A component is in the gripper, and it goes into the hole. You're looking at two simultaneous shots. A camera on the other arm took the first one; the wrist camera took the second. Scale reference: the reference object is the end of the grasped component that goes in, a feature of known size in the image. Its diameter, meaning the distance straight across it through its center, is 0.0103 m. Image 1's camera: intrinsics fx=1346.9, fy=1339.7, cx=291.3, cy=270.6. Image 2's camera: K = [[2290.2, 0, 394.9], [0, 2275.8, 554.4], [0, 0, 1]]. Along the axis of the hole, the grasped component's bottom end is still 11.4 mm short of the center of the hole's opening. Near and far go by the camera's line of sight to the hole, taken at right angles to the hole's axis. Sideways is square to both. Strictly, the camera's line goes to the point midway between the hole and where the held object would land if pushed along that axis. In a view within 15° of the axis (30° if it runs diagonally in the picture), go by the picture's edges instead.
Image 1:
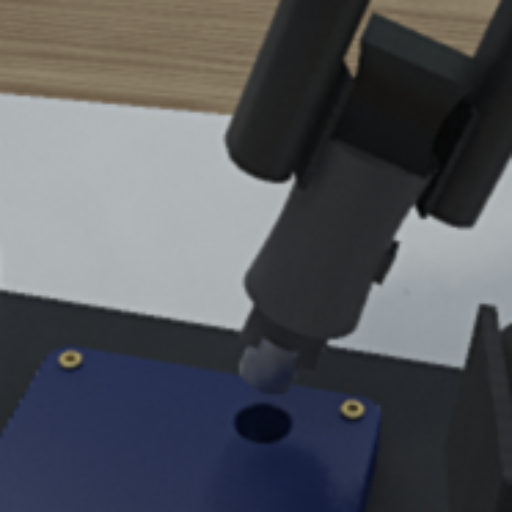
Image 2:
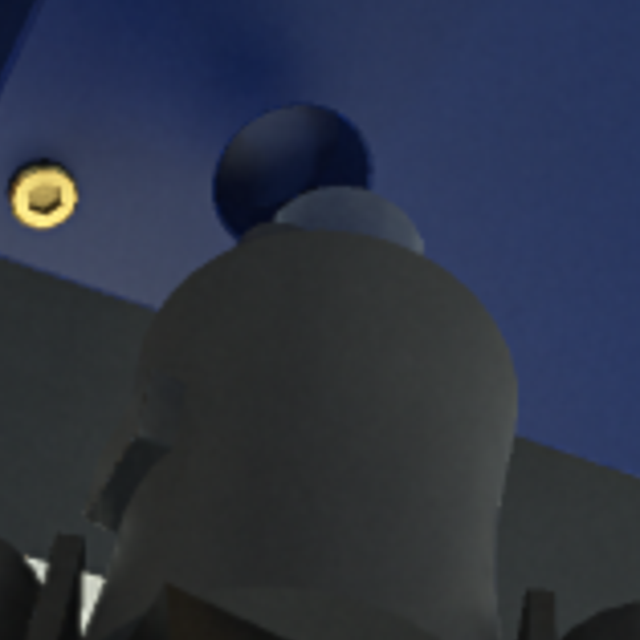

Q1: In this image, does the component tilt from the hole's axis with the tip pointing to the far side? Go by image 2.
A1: Yes
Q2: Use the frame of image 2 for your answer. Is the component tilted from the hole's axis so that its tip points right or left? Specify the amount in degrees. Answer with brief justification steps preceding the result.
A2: Tip at (343, 257)
30 mm back along its center line: (312, 520)
If it were straight, that would be at (508, 516)
The difference has a component of 166.3 px left
At about 19.14 px/mm, that's 166.3 / 19.14 = 8.7 mm
Its rear end leans asin(8.7 / 30) = 17° that way, so its tip points right
=> Right, 17°
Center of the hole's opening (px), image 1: (263, 422)
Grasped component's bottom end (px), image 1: (264, 376)
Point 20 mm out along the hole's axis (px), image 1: (266, 339)
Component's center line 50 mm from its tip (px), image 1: (375, 145)
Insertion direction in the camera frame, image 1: [-0.04, 0.80, 0.60]
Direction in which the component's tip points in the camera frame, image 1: [-0.37, 0.79, 0.49]
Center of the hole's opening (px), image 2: (293, 181)
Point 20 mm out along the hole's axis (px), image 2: (384, 324)
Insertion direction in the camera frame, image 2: [-0.31, -0.56, 0.77]
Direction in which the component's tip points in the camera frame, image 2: [0.04, -0.56, 0.83]
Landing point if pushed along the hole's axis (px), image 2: (294, 180)
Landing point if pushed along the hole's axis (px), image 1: (263, 422)
